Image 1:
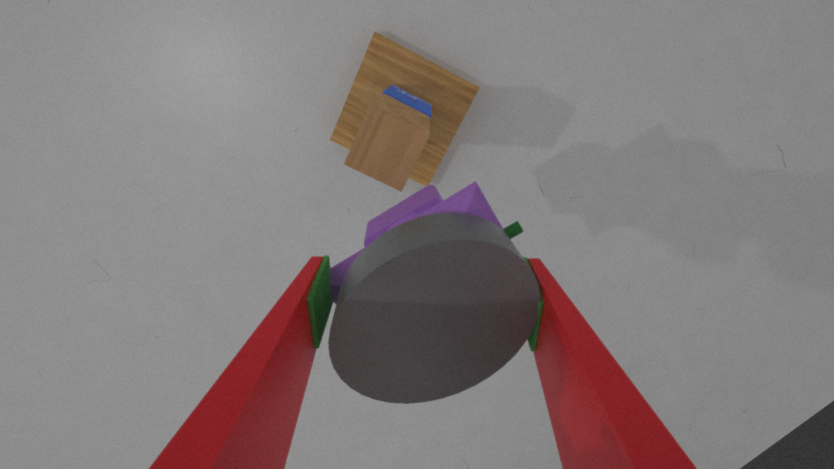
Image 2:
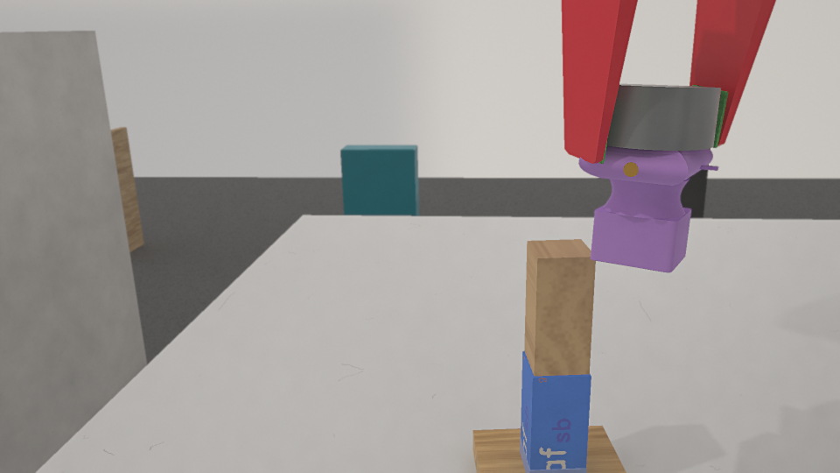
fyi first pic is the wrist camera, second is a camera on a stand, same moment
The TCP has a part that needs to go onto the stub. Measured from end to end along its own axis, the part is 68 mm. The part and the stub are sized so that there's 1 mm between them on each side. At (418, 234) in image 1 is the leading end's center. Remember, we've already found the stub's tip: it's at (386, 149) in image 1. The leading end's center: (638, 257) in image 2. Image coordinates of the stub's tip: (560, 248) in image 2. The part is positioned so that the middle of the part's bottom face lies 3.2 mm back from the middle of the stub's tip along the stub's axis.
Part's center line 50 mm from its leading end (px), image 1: (428, 293)
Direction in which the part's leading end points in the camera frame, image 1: [-0.05, -0.35, 0.94]
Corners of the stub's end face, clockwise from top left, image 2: (527, 240), (581, 239), (596, 256), (537, 258)
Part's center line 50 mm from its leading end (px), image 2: (652, 133)
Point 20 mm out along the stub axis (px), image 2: (561, 204)
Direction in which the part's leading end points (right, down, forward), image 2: [-0.03, 0.97, 0.24]
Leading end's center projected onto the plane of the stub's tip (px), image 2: (638, 265)
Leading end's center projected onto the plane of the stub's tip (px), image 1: (419, 231)

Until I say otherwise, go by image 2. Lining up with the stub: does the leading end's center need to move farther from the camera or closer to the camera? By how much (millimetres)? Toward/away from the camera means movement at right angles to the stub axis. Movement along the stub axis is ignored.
Farther, 16.1 mm

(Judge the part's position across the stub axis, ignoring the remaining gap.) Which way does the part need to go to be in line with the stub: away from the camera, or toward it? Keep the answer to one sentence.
It needs to go away from the camera.

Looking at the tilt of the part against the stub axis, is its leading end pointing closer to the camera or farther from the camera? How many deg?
Closer, 4°

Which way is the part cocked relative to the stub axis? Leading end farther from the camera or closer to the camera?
Closer

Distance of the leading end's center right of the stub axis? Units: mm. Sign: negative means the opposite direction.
32.2

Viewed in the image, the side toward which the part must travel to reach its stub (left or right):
Left

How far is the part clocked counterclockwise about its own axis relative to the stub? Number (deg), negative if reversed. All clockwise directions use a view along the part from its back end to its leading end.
-32

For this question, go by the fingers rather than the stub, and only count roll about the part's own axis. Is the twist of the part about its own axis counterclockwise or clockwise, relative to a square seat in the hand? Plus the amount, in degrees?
Counterclockwise, 32°

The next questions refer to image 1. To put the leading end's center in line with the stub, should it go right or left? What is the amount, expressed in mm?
Left, 19.0 mm

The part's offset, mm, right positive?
19.0 mm

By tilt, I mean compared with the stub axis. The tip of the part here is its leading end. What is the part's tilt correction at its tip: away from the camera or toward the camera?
The tip needs 2° toward the camera.

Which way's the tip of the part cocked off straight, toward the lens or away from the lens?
Away
